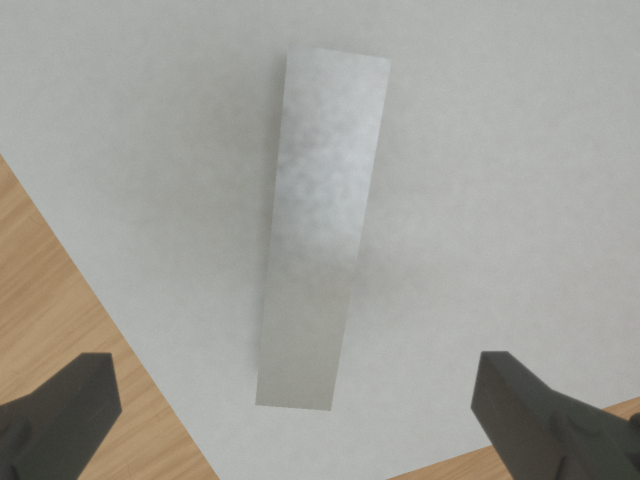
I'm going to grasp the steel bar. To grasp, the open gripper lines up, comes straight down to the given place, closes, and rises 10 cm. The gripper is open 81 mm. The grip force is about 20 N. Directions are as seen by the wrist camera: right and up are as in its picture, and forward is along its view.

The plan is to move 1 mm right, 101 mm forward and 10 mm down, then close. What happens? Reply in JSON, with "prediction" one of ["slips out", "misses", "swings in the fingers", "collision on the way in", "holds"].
{"prediction": "swings in the fingers"}

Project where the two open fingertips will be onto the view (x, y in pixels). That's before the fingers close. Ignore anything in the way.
(234, 320) and (390, 320)

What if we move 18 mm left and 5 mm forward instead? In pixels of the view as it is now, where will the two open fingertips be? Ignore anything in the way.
(51, 375) and (393, 373)

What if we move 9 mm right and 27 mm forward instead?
(199, 346) and (464, 345)
